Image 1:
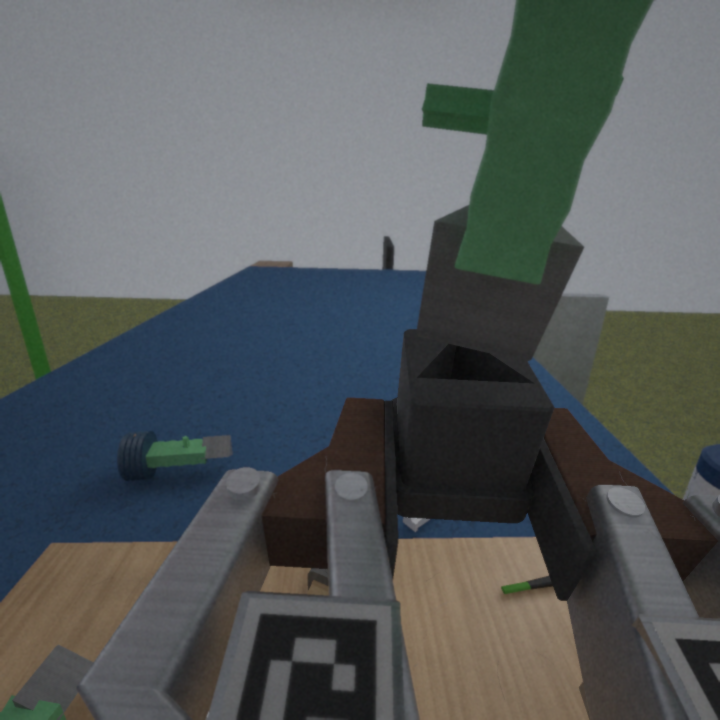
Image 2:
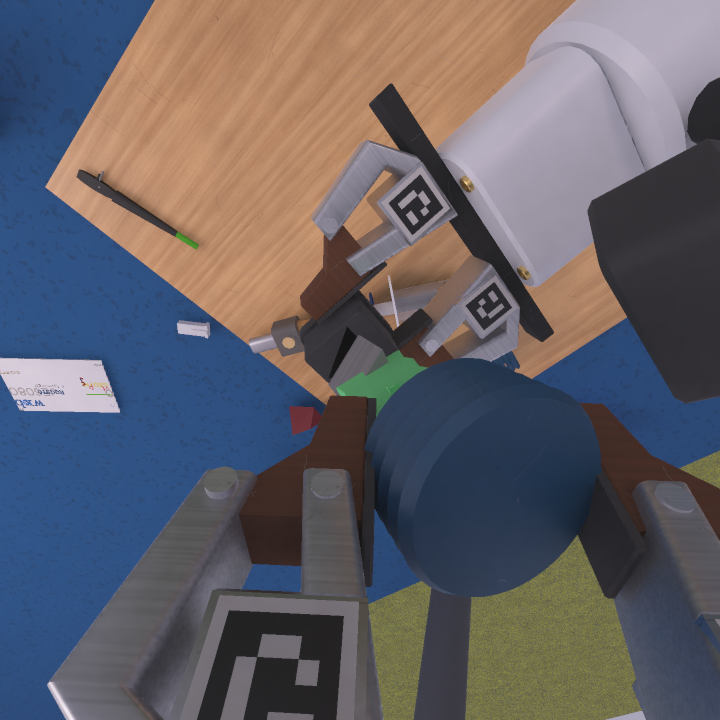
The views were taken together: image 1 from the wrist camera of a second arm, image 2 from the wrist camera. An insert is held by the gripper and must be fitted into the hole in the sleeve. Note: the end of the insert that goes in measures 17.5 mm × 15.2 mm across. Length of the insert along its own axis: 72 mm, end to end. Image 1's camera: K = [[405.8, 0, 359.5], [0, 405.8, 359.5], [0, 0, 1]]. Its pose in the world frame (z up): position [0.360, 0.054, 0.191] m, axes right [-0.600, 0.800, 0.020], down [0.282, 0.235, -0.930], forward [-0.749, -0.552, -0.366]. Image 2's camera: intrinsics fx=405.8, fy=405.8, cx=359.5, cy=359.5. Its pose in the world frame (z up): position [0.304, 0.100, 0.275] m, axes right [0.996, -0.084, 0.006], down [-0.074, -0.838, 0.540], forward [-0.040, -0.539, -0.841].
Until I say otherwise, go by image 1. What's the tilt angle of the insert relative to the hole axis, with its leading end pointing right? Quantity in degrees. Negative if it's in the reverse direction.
-4.0
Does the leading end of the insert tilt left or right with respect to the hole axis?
left
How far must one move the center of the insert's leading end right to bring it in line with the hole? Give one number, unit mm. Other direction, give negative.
0.1
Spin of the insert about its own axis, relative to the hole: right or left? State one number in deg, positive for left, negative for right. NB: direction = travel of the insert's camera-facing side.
15.6
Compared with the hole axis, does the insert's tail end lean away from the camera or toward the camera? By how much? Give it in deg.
toward, 14.3°
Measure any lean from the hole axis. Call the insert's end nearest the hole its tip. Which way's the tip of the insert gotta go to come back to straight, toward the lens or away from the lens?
Toward
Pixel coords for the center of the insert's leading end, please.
(475, 329)
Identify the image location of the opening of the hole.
(469, 362)
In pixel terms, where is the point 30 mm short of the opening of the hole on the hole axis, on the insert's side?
(508, 169)
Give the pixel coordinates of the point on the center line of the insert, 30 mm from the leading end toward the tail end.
(537, 123)
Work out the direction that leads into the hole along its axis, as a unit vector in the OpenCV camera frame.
[-0.03, 0.85, 0.52]
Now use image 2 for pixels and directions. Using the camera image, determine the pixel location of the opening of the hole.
(353, 357)
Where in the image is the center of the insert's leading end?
(356, 366)
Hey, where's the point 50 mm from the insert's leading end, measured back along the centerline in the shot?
(437, 436)
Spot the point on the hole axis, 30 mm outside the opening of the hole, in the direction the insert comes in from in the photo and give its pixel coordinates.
(367, 407)
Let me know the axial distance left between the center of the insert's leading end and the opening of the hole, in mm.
6.4 mm
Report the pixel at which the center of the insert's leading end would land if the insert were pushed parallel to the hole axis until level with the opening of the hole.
(353, 357)
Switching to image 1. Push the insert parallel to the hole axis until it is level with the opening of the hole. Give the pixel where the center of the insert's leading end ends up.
(468, 362)
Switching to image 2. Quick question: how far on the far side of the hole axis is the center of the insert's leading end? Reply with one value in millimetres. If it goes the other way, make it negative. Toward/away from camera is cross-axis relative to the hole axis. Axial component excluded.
0.1
